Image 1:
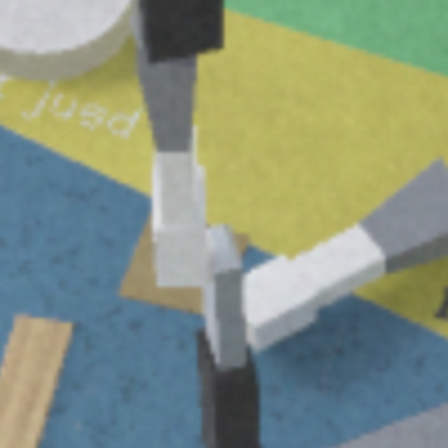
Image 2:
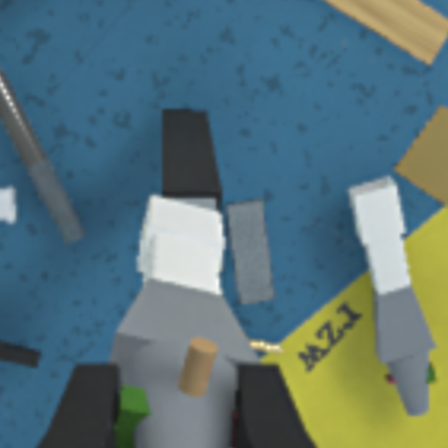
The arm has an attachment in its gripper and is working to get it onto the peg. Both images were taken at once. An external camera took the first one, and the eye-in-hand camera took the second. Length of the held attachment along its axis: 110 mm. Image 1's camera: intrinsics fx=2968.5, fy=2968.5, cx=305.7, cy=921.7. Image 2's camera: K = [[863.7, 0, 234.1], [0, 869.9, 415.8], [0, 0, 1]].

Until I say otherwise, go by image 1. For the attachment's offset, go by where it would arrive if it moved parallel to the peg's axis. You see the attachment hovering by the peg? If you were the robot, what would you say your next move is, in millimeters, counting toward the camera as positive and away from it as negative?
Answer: -6.2 mm
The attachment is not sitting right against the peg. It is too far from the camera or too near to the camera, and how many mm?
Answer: Too near to the camera, by 6.2 mm.
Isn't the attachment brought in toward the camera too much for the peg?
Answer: Yes
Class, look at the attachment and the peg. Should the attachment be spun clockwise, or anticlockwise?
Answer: anticlockwise
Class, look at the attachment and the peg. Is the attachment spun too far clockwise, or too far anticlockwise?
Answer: clockwise
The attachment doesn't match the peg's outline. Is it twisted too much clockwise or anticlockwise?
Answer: clockwise
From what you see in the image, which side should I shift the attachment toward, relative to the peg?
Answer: The right
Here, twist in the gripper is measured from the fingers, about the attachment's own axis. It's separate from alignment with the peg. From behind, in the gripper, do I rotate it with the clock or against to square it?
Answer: against
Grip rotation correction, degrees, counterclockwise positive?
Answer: +14°
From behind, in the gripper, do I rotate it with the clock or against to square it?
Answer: against
